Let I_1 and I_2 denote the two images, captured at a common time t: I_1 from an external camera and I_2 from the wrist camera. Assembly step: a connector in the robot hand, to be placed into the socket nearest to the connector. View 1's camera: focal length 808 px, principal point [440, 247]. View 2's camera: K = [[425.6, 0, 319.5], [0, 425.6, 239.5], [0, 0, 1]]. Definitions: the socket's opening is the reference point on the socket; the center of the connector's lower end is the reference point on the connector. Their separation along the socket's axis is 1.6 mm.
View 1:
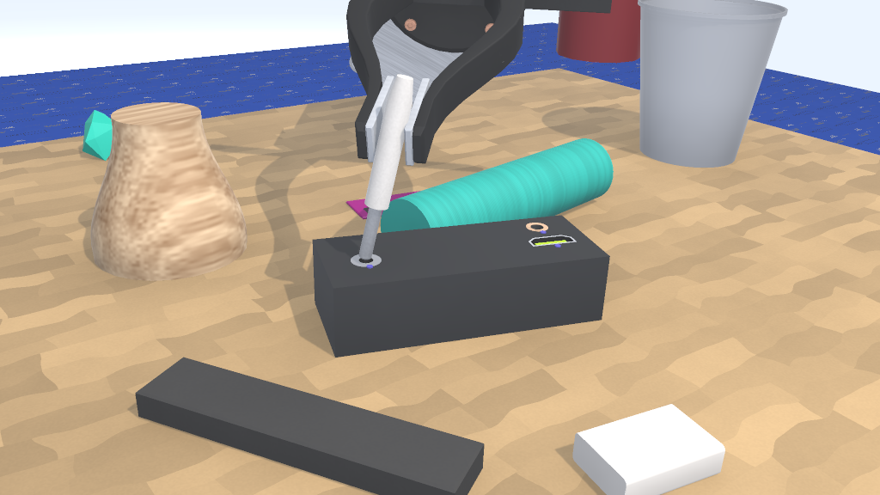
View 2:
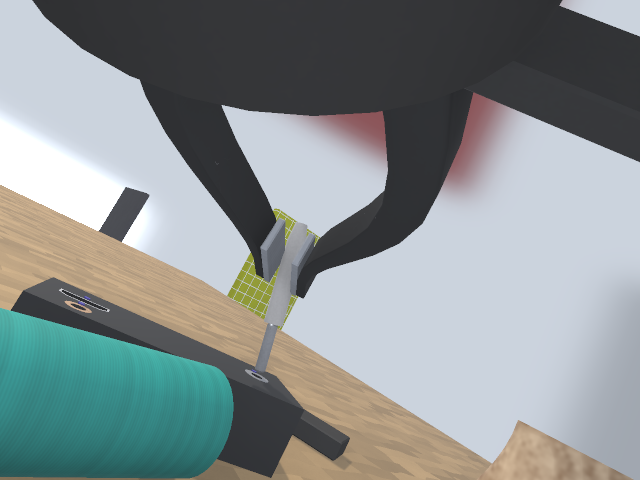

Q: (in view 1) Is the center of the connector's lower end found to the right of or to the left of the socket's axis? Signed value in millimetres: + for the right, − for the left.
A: -0.4
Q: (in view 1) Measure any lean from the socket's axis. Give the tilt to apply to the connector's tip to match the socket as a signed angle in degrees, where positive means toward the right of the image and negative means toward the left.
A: +12°
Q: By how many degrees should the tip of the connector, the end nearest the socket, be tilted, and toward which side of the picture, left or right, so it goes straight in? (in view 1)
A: 12° to the right
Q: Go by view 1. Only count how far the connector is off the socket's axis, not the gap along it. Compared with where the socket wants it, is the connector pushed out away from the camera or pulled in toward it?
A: Pulled in
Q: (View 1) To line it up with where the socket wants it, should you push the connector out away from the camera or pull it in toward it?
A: Push out
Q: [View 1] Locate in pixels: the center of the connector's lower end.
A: [364, 257]
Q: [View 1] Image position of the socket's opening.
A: [366, 260]
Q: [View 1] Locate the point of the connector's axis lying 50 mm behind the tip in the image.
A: [399, 102]
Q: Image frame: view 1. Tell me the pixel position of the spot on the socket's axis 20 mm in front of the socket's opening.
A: [365, 200]
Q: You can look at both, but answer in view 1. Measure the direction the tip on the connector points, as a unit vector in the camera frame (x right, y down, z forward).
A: [-0.23, 0.89, 0.40]
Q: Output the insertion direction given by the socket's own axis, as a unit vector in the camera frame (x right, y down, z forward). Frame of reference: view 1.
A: [-0.03, 0.91, 0.42]
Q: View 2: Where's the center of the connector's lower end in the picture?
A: [259, 371]
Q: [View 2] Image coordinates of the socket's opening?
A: [256, 376]
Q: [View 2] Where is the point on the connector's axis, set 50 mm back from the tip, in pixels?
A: [296, 242]
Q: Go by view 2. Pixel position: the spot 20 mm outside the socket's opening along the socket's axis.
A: [282, 326]
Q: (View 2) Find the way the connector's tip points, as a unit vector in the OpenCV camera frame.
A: [-0.26, 0.95, -0.14]
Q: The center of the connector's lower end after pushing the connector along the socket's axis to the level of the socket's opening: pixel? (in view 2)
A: [257, 375]
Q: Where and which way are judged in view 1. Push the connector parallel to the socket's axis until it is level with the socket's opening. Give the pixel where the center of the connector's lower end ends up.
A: [364, 262]
